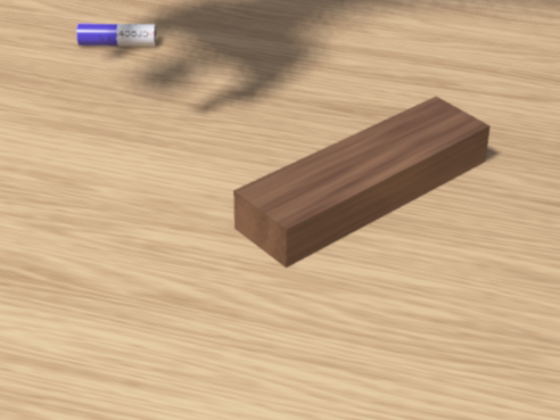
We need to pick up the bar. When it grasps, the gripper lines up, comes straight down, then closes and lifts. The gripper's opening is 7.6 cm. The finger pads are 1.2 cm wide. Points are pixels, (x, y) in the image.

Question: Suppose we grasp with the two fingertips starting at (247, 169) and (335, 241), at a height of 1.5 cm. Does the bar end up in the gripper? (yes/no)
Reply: yes
